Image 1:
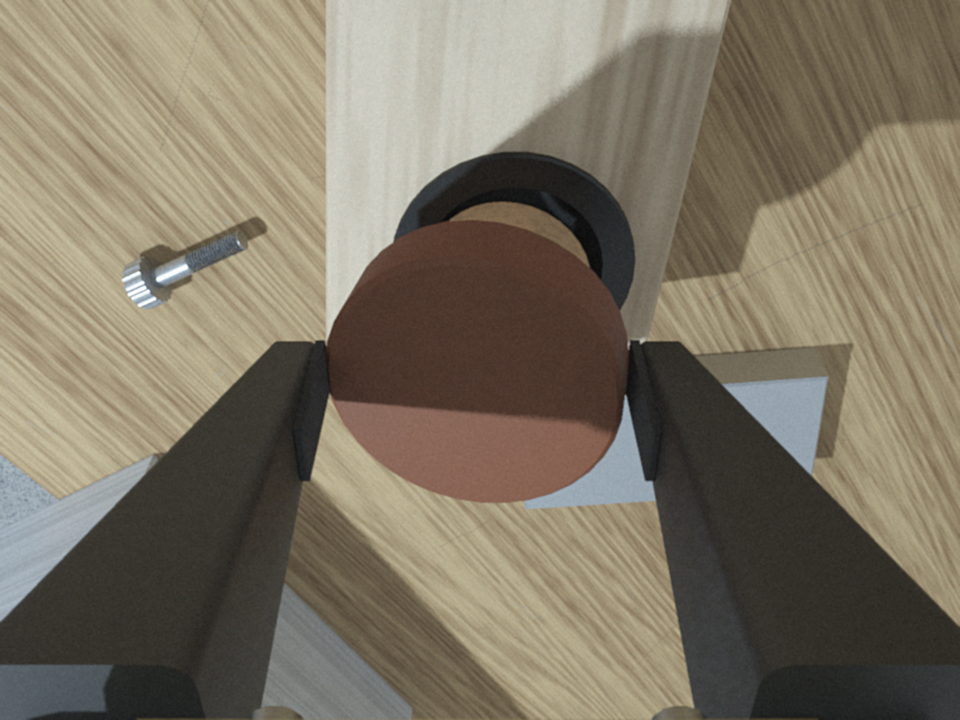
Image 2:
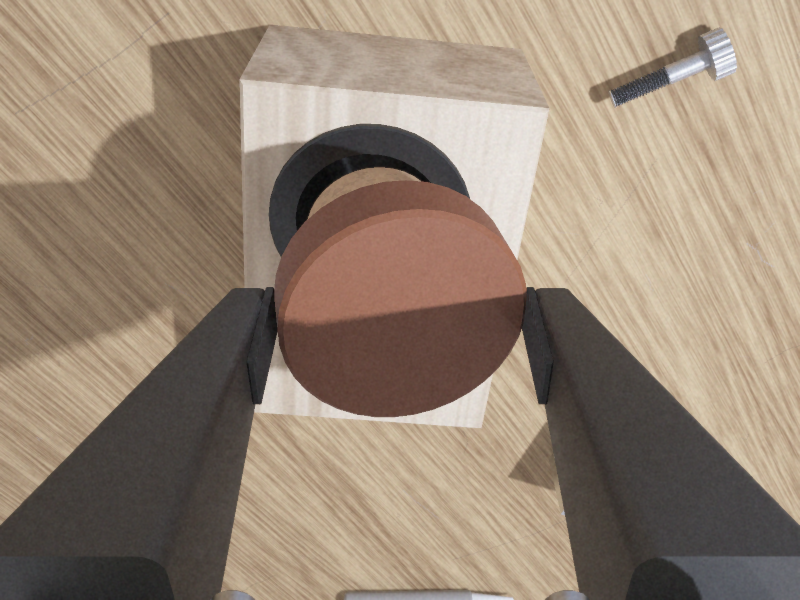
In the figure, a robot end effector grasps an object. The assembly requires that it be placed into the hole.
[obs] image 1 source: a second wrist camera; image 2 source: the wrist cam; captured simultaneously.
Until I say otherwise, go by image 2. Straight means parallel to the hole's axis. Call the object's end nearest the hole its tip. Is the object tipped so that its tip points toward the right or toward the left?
Its tip points toward the left.
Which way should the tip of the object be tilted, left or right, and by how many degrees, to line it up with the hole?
Right, 11 degrees
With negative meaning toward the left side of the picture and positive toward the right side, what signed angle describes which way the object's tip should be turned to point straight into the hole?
+11°
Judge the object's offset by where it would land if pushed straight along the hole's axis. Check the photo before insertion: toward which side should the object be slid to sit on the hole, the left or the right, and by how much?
The left, 1.0 mm
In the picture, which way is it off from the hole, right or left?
right
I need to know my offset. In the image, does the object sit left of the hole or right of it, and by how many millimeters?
Right of it, 1.0 mm
